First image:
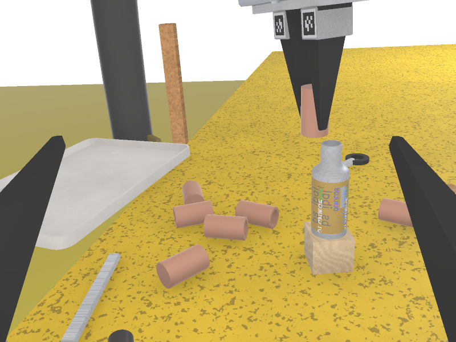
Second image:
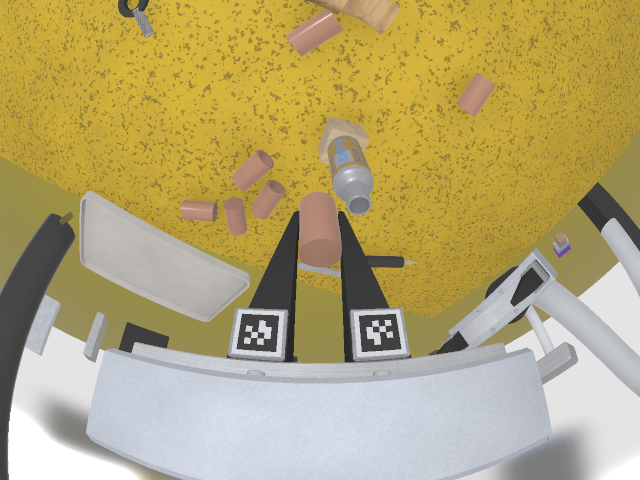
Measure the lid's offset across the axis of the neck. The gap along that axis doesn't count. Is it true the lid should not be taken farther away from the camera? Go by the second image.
No

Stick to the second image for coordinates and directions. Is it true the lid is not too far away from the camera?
Yes

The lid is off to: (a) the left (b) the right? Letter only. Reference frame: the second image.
a
